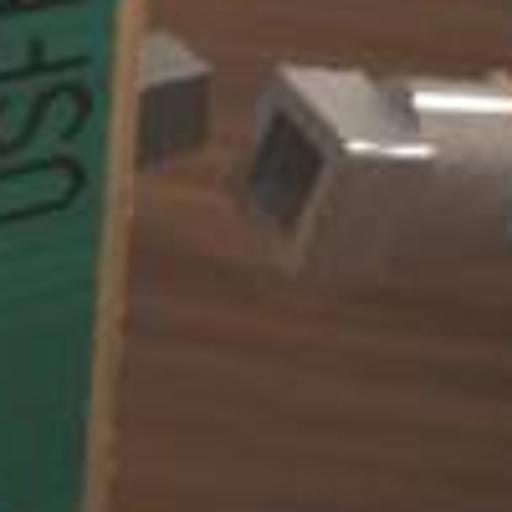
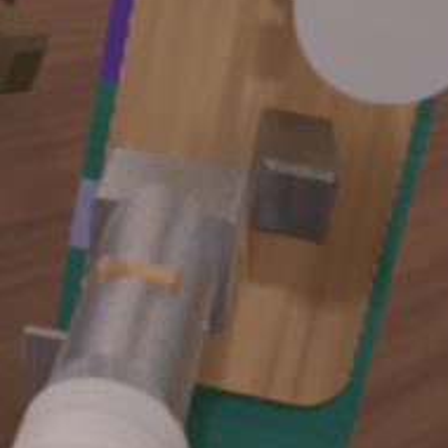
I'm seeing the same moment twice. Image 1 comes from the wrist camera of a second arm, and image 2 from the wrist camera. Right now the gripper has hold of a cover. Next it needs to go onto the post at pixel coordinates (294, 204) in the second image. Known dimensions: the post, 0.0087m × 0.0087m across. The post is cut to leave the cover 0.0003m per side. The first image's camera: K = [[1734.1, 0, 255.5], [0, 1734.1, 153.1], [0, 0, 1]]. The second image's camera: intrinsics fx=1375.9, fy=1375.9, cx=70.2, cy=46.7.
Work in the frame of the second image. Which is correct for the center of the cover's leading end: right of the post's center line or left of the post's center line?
left
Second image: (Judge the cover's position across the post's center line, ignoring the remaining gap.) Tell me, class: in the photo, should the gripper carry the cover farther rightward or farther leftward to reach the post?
It should carry it farther rightward.
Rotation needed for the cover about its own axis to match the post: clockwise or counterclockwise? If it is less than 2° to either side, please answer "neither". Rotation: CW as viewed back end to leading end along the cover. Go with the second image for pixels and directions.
clockwise
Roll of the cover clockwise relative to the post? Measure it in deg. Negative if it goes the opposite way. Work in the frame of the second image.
-5
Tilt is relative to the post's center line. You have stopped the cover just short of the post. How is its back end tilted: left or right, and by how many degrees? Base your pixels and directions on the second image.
Left, 7°
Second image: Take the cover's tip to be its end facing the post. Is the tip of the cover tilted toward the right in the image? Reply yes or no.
yes
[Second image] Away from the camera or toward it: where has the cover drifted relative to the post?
Away from it
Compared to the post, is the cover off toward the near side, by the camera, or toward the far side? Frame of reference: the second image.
Toward the far side, 1 mm.
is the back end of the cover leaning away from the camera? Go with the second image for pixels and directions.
yes
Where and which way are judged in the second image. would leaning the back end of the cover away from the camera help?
no
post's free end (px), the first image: [192, 88]
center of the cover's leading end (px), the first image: [283, 171]
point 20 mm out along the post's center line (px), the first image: [355, 52]
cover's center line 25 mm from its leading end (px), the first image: [481, 178]
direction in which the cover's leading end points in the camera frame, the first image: [-0.82, -0.03, -0.57]
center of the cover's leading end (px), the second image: [174, 212]
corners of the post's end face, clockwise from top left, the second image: [269, 169], [332, 182], [318, 239], [257, 226]
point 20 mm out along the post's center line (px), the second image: [300, 282]
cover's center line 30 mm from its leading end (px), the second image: [119, 397]
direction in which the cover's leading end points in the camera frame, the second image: [0.24, -0.47, 0.85]
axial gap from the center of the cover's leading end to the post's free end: 2 mm
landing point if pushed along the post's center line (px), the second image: [175, 204]
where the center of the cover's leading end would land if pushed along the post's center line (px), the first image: [262, 177]
